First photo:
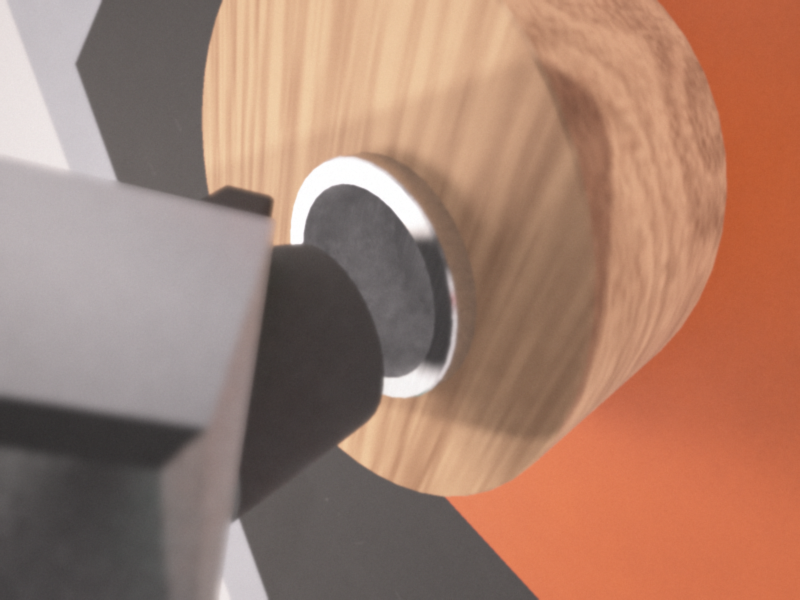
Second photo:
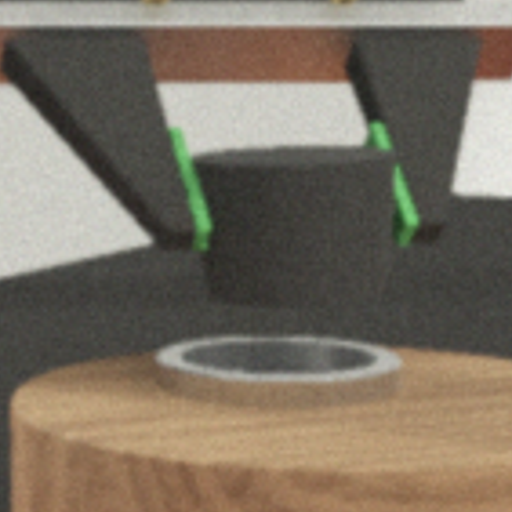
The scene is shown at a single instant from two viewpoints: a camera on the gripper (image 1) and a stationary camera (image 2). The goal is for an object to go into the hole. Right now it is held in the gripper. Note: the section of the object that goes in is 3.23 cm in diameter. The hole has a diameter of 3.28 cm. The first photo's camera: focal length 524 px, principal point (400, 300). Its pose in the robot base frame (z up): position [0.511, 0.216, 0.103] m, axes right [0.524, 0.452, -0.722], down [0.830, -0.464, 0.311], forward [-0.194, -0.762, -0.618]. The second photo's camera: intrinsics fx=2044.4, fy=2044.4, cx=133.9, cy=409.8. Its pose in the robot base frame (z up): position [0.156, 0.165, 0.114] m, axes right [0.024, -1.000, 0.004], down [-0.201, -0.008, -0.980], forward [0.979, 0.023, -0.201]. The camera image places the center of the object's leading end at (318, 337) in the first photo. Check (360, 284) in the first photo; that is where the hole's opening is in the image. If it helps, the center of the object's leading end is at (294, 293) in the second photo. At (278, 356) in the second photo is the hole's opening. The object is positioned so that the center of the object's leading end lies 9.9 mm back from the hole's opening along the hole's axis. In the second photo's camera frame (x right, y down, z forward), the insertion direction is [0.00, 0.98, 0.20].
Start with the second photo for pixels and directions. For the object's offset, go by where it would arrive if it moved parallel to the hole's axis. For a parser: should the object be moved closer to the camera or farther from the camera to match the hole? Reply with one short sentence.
It should be moved closer to the camera.
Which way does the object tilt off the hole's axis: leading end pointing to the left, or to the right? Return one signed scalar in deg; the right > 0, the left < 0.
2
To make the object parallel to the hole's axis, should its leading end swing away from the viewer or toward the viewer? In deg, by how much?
Toward, 1°
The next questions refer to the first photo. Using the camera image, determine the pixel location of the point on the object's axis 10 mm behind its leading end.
(260, 360)
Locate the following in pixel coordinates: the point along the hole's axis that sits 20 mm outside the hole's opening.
(249, 327)
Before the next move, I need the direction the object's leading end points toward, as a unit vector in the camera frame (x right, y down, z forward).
[0.71, -0.28, 0.64]
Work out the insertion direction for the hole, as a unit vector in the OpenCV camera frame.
[0.72, -0.31, 0.62]
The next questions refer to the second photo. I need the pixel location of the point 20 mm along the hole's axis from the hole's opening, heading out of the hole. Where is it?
(280, 235)
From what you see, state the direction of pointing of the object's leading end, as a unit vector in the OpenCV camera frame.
[0.03, 0.98, 0.21]
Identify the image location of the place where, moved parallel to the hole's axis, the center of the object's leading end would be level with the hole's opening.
(293, 351)
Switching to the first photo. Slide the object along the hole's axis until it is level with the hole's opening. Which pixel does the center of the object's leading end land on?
(368, 316)
